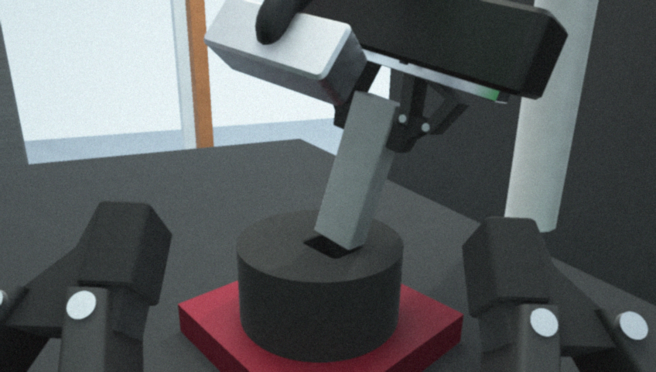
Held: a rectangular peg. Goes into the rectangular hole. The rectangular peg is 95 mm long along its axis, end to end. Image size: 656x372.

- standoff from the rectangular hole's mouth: 6.0 mm
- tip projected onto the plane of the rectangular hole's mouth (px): (339, 244)
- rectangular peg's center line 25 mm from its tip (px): (350, 202)
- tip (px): (339, 236)
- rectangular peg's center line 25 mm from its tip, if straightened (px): (340, 201)
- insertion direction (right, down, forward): [-0.02, 0.95, 0.31]
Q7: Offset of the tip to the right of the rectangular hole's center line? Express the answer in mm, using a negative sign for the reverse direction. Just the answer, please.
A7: +5.4
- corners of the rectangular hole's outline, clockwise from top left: (301, 241), (327, 231), (362, 247), (335, 259)
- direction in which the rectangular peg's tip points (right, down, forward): [-0.27, 0.91, 0.31]
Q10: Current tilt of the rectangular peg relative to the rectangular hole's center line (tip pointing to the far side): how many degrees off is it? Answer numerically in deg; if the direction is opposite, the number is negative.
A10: 0
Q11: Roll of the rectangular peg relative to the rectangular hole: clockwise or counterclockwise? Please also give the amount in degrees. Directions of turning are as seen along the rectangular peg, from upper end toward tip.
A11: 10° counterclockwise
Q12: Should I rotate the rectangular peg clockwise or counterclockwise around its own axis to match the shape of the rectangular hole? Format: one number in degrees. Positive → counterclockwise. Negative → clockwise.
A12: -10
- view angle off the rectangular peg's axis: 66°
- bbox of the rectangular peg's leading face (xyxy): [313, 223, 365, 250]
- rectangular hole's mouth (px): (331, 244)
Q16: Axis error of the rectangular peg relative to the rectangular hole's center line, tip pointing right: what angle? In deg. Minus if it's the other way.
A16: -15
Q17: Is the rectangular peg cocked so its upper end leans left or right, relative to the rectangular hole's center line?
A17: right
